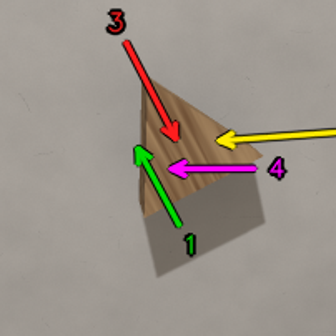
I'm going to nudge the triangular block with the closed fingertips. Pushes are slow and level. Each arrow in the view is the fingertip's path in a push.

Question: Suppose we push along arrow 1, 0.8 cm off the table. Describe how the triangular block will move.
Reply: It slides, and turns clockwise by about 50° (seen from above).
